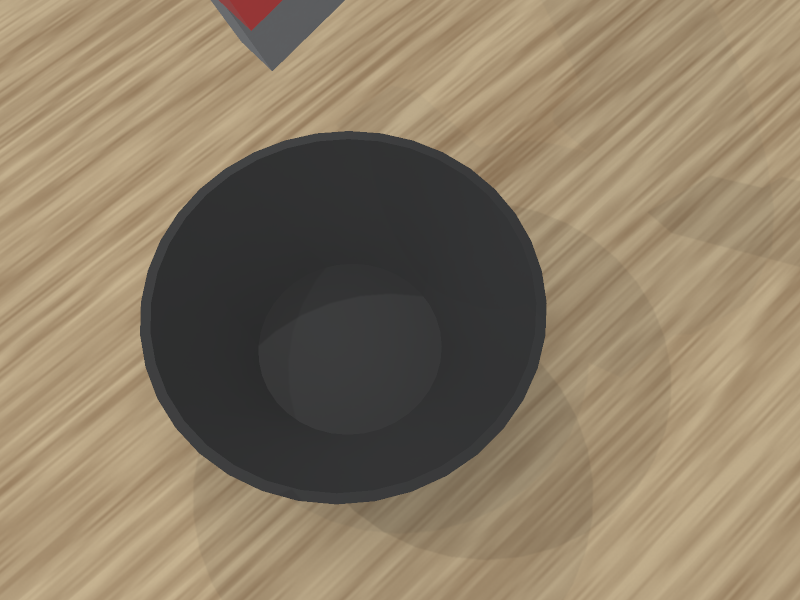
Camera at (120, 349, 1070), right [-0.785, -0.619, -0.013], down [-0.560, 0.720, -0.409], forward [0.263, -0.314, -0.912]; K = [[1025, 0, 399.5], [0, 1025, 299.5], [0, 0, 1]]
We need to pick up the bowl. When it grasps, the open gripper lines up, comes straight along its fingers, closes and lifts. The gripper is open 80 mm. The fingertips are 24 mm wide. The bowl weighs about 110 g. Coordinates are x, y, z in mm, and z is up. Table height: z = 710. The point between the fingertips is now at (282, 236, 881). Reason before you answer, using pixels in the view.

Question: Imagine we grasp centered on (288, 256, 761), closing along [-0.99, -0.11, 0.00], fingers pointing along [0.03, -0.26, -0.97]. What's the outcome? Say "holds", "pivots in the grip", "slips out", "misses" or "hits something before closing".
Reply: Open fingertips: (106, 150) and (291, 255)
Their height above the table: 51 mm
Way in: clear.
Between the pads: nothing. They close 4 mm short of it.
Answer: misses
